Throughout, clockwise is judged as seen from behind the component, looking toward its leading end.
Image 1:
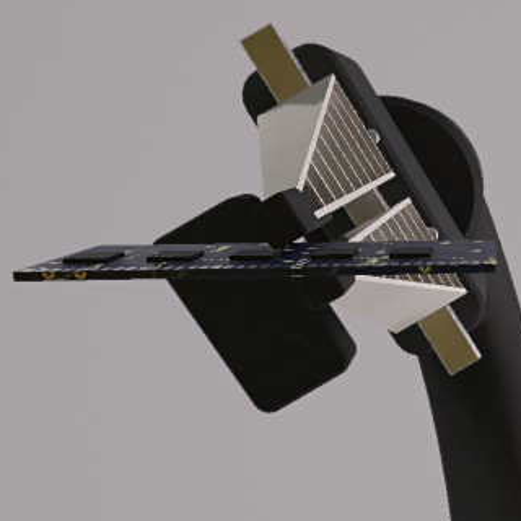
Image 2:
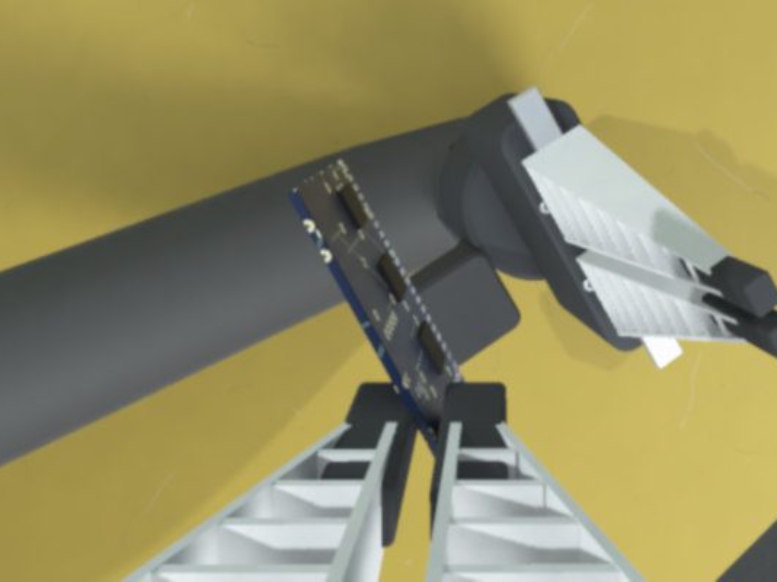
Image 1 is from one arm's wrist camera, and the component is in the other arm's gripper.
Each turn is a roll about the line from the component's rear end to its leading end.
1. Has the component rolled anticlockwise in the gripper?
Yes

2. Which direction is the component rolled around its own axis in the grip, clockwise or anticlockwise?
Anticlockwise
